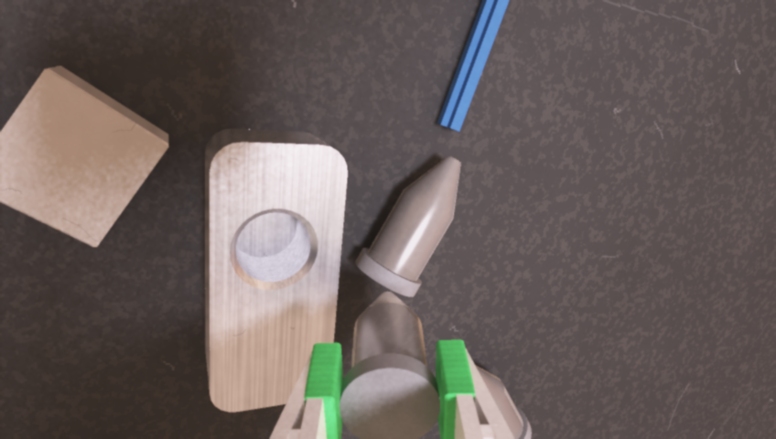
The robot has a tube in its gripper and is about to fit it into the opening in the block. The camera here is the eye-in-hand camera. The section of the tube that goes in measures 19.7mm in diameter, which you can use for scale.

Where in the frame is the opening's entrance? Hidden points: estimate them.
(275, 250)
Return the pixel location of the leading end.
(387, 298)
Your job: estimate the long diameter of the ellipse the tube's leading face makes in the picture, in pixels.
15 px
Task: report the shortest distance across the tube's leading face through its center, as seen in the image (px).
13 px
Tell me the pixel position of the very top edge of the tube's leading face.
(387, 291)
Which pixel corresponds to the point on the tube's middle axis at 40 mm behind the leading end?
(389, 385)
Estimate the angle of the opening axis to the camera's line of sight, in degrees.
24.0 deg
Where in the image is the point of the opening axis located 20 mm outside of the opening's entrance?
(289, 279)
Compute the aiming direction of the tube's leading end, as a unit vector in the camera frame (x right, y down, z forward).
[-0.01, -0.40, 0.92]
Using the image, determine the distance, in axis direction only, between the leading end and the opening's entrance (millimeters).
2.6 mm
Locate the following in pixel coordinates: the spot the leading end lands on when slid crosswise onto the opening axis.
(277, 253)
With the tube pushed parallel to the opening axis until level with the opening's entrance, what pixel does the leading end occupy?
(384, 294)
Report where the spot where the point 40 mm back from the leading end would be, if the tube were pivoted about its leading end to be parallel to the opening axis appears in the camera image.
(446, 369)
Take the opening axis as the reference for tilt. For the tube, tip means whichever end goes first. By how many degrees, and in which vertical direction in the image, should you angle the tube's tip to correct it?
3.9° down
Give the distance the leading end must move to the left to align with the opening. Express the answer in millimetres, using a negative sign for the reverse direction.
33.6
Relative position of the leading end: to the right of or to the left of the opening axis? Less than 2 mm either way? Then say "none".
Right
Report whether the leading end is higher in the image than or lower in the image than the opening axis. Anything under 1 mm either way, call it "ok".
Lower
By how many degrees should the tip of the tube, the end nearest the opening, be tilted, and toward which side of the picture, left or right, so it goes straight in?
21.0° to the left
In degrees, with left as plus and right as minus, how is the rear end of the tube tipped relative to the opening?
+21.0°
